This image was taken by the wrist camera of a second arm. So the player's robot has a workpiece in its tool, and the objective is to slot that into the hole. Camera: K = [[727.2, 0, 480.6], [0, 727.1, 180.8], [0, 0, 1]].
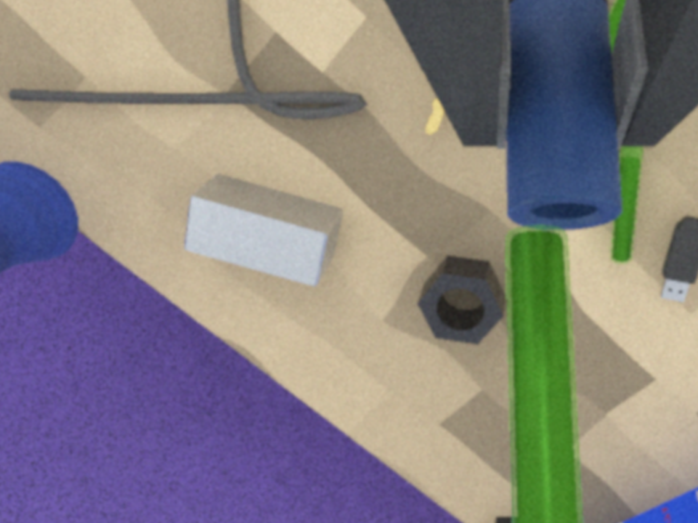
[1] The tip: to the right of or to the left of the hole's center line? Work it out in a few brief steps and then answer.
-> Tip at (536, 232), hole at (564, 215)
Gap along the axis ≈ 6.4 mm
Pushed straight in, it lands at (535, 197)
Its miss has a component of 28.2 px left
Scale that way ≈ 5.47 px/mm
Offset = 28.2 / 5.47 = 5.2 mm
Final answer: Left
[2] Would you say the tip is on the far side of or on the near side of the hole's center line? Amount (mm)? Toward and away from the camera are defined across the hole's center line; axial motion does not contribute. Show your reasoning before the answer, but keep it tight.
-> Tip at (536, 232), hole at (564, 215)
Gap along the axis ≈ 6.4 mm
Pushed straight in, it lands at (535, 197)
Its miss has a component of 19.0 px to the near side
Scale that way ≈ 1.66 px/mm
Offset = 19.0 / 1.66 = 11.4 mm
Final answer: 11.4 mm to the near side
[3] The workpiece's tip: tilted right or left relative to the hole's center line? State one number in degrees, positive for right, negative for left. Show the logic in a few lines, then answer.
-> Tip at (536, 232)
30 mm back along its center line: (543, 413)
If it were straight, that would be at (541, 413)
The difference has a component of 2.2 px right
At about 6.28 px/mm, that's 2.2 / 6.28 = 0.4 mm
Its rear end leans asin(0.4 / 30) = 1° that way, so its tip points left
Final answer: -1
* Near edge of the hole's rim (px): (564, 205)
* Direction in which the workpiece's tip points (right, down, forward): [-0.01, -0.95, 0.32]
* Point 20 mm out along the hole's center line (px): (568, 321)
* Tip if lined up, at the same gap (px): (565, 248)
